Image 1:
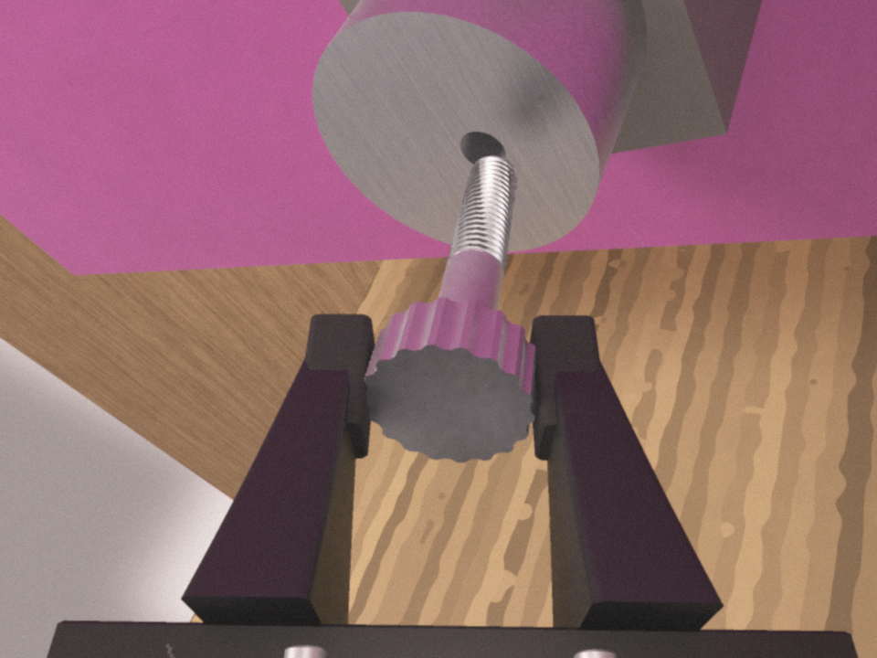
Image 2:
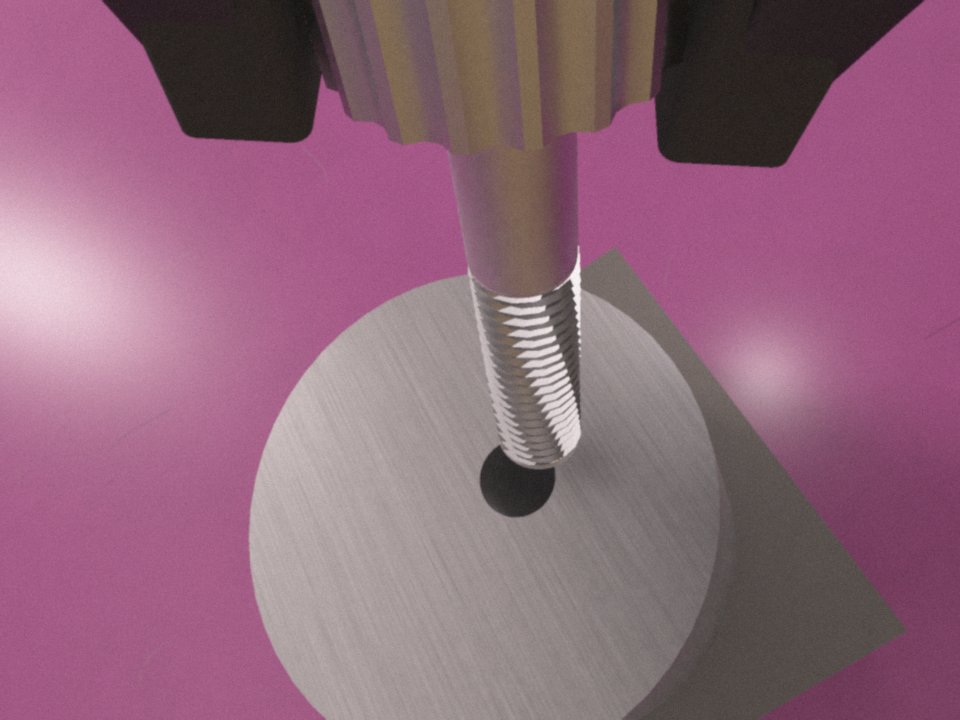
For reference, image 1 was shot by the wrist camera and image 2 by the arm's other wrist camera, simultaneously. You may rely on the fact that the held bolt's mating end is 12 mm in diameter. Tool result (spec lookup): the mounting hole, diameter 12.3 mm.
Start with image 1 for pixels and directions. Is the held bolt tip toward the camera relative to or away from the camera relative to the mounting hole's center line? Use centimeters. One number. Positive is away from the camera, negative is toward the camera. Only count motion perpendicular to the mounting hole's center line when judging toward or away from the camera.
-0.55

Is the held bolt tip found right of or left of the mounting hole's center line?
right

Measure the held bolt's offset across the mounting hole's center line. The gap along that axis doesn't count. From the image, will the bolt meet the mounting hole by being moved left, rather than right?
Yes

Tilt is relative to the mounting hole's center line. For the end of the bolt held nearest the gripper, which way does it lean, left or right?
right

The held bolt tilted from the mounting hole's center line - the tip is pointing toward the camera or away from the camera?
away

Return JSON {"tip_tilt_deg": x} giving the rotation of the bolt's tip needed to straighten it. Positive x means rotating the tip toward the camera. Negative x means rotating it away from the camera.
{"tip_tilt_deg": 19}
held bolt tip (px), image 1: (493, 177)
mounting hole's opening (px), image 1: (482, 150)
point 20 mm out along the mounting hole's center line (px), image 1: (454, 207)
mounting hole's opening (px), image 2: (517, 477)
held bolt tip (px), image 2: (539, 433)
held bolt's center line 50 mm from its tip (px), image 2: (513, 156)
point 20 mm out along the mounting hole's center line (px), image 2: (473, 447)
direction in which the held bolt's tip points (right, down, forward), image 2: [0.11, 0.58, 0.81]
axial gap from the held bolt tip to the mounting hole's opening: 1.09 cm
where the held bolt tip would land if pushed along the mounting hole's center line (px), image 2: (558, 451)
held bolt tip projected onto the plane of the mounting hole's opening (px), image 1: (508, 145)
